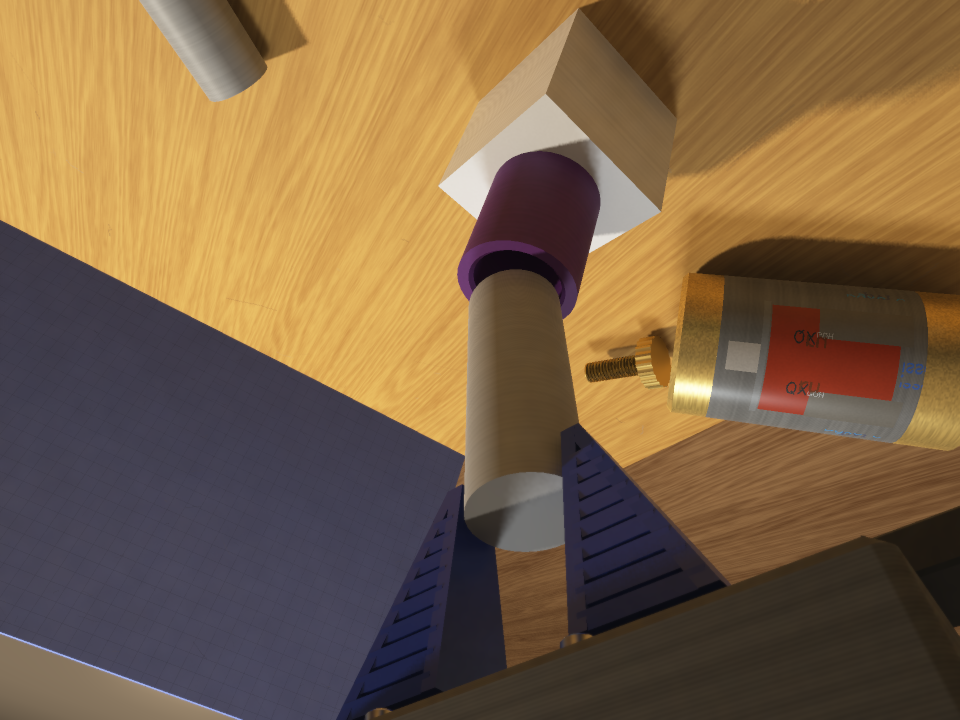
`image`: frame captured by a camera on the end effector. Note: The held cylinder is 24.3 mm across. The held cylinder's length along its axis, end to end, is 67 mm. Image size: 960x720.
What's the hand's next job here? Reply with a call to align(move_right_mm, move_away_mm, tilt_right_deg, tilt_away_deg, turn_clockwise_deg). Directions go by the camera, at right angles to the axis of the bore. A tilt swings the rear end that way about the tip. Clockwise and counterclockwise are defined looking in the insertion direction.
align(-1.3, -1.1, -12, 17, 0)
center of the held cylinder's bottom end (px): x=514, y=308
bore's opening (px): x=516, y=287
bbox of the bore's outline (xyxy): [472, 253, 560, 317]
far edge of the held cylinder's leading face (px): x=505, y=343
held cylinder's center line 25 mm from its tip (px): x=518, y=369
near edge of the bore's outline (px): x=526, y=256
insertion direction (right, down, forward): [0.27, -0.78, 0.57]
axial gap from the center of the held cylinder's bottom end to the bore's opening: 6 mm
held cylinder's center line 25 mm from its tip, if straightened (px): x=489, y=383
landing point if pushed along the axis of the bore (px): x=519, y=291
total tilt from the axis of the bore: 21 deg
